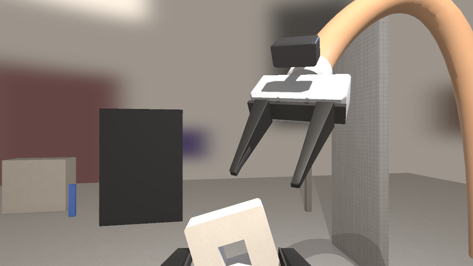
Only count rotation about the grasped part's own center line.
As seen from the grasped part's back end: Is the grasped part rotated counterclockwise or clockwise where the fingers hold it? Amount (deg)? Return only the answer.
counterclockwise, 16.7°
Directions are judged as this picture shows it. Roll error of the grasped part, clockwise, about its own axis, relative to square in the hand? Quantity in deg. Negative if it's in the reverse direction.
-16.7
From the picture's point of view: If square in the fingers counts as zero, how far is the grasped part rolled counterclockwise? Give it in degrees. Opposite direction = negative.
16.7
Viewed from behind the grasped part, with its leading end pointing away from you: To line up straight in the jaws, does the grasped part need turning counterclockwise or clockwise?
clockwise
